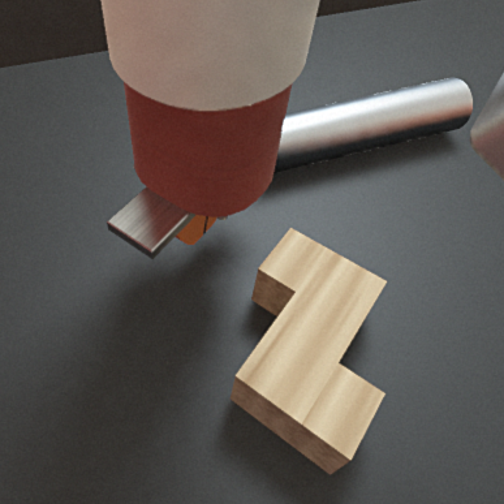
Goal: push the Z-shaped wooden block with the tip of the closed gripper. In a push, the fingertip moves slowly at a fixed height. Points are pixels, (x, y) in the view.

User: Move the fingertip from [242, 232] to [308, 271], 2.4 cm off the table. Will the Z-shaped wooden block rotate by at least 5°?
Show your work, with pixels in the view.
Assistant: In the view, it goes mostly right.
The center of mass is at [308, 339]. Projected to the push's height, it's at [313, 330].
The push's line passes above the center of mass.
Pushing right, above the center of mass, turns it clockwise.
Answer: Yes.
